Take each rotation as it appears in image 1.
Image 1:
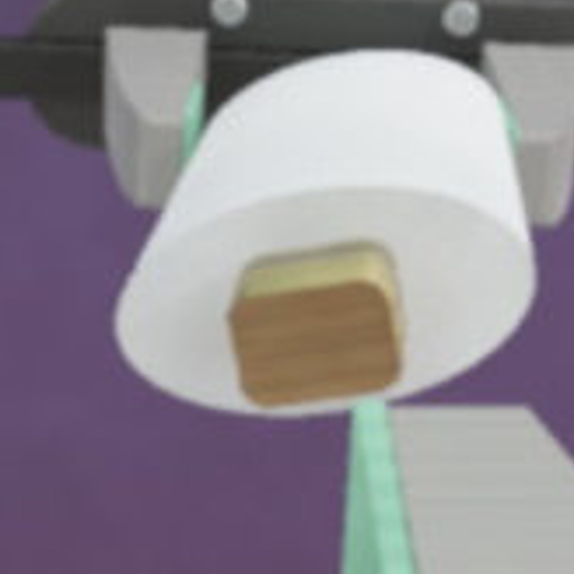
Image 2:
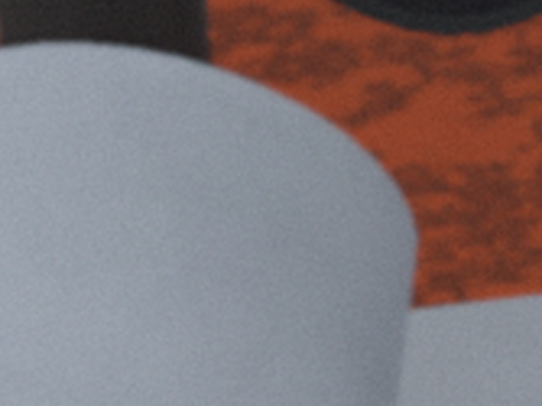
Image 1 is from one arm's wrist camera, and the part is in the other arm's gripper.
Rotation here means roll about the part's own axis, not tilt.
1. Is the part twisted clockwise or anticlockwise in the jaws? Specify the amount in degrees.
13 deg anticlockwise

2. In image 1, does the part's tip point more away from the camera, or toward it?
Toward
